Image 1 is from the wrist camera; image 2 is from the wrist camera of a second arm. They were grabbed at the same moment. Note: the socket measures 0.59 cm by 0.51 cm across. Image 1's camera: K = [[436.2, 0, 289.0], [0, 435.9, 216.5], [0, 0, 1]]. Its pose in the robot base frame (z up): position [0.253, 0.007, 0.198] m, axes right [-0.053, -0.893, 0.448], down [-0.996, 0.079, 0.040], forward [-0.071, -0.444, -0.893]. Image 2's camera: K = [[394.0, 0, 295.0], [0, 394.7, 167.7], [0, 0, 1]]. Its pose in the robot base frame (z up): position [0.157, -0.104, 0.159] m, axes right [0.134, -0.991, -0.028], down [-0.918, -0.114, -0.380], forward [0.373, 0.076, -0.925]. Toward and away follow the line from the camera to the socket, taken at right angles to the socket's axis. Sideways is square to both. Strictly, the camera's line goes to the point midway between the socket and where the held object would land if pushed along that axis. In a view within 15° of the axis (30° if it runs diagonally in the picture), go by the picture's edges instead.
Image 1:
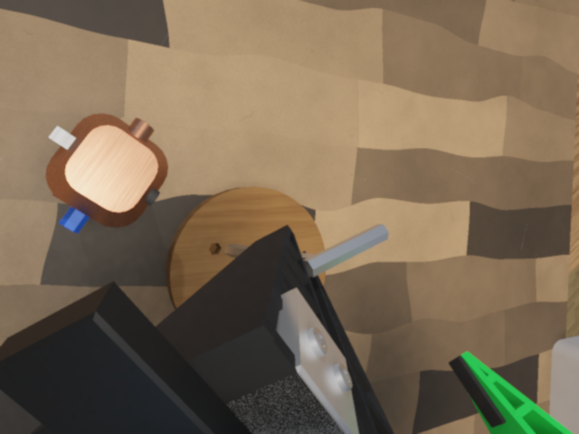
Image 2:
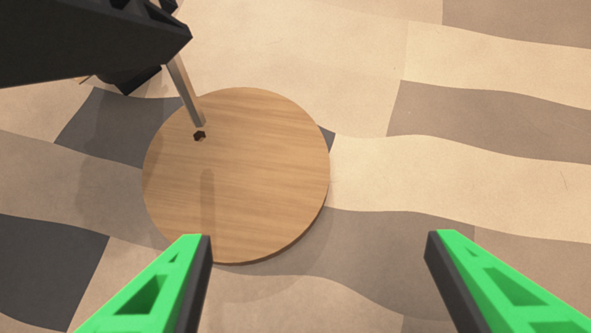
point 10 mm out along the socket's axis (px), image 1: (222, 251)
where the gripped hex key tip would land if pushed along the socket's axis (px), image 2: (206, 136)
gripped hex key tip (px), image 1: (230, 250)
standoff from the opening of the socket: 12 mm
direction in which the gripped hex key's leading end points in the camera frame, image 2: [0.01, 0.42, 0.91]
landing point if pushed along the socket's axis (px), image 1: (221, 247)
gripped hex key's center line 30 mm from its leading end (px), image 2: (179, 74)
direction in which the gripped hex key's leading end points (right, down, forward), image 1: [-0.46, 0.01, 0.89]
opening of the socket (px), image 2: (199, 136)
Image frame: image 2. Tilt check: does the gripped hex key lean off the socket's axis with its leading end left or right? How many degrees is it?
left, 2 degrees
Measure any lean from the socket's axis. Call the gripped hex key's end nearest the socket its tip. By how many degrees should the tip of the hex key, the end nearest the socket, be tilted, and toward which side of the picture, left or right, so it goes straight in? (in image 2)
2° to the right
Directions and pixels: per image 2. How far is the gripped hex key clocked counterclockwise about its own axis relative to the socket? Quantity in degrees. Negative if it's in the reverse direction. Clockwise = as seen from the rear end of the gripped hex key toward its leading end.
19
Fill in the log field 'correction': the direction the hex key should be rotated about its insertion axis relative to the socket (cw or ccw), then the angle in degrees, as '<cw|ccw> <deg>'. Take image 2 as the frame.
cw 19
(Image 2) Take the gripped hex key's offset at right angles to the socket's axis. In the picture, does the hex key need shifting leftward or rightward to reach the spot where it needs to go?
It needs shifting leftward.
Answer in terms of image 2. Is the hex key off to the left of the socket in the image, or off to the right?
It's off to the right.
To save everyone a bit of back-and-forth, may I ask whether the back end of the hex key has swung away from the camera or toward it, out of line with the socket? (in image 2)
Away
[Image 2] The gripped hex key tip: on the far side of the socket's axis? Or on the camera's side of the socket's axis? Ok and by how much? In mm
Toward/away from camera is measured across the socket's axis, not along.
camera's side, 2 mm
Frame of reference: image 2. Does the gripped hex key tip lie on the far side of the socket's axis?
no
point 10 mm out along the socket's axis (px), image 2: (193, 124)
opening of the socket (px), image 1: (215, 248)
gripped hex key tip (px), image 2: (199, 122)
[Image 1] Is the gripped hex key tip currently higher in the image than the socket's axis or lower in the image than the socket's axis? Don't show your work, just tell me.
higher
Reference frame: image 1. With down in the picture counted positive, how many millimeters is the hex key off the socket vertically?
-2 mm
